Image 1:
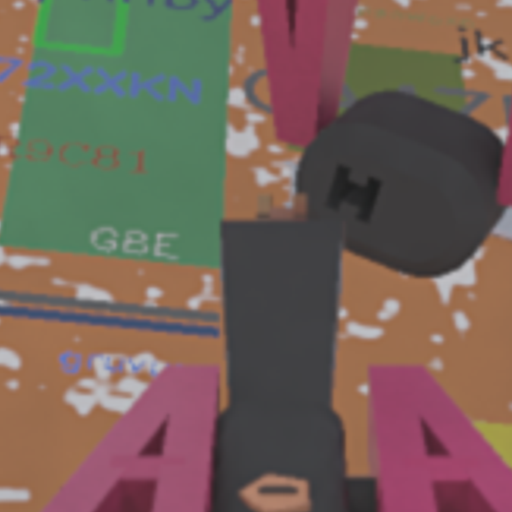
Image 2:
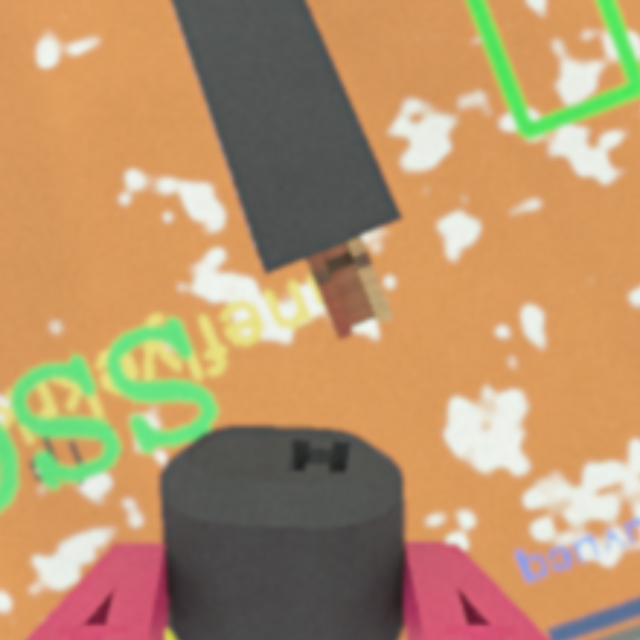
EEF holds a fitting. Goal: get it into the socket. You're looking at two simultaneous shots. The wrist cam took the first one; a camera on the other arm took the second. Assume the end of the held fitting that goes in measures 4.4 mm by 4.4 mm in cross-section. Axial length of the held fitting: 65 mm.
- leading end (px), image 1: (281, 216)
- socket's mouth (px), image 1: (353, 193)
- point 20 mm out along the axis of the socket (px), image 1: (289, 257)
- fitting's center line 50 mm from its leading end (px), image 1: (278, 484)
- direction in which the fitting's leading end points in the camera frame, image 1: [0.03, -0.28, 0.96]
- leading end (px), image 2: (360, 318)
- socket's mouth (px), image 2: (319, 456)
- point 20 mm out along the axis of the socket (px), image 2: (313, 226)
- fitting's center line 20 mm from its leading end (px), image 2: (269, 85)
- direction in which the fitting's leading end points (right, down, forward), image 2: [0.36, 0.85, 0.37]
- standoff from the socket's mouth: 12.5 mm
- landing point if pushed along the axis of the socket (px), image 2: (362, 459)
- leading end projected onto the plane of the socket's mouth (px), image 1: (321, 178)

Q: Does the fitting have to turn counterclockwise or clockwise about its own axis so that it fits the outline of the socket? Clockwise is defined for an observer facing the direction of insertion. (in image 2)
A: clockwise

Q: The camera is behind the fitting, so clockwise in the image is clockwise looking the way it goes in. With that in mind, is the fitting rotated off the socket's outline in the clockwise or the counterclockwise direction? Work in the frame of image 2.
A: It's rotated off in the counterclockwise direction.

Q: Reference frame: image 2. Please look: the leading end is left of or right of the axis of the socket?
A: right

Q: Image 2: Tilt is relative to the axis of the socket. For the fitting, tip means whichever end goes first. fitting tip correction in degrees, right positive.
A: -18

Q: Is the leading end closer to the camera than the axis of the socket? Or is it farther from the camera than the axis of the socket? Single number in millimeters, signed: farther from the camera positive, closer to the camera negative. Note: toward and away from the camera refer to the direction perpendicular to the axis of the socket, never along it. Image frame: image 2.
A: -0.5

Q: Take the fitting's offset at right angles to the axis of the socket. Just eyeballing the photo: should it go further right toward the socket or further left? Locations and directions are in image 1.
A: It should go further right.

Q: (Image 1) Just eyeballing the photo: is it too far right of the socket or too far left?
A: It's too far left.
